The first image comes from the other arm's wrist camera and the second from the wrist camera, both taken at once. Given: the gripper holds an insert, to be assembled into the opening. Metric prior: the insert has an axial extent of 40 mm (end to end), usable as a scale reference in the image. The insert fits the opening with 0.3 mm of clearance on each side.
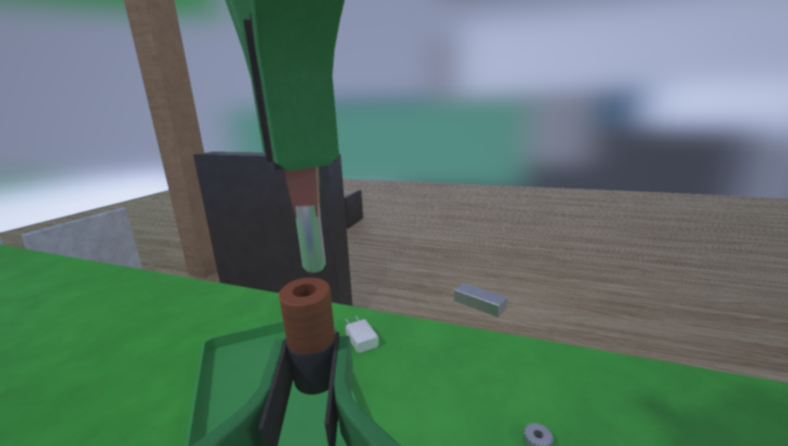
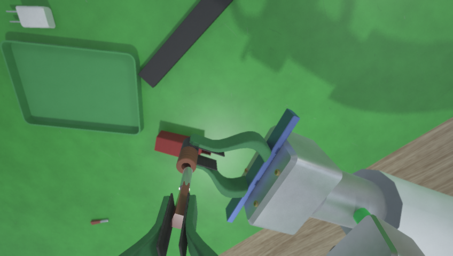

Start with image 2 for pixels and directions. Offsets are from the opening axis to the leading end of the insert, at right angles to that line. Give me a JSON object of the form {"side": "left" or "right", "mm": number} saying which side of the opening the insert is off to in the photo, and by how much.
{"side": "right", "mm": 1.8}
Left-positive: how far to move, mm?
1.8 mm
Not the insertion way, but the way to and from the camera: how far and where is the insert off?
3.4 mm too close to the camera
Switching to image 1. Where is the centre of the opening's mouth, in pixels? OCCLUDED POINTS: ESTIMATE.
[304, 289]
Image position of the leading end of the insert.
[314, 268]
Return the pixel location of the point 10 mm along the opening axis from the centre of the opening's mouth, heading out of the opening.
[299, 257]
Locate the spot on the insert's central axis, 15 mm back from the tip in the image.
[307, 214]
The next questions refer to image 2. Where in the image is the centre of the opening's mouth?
[186, 166]
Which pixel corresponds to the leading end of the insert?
[188, 169]
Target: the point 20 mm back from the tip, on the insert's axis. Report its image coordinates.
[183, 191]
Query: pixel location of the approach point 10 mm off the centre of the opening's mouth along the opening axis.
[184, 176]
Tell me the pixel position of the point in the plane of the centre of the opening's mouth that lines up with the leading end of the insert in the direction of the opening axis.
[189, 163]
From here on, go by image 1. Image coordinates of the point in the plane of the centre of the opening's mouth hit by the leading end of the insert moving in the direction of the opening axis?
[317, 291]
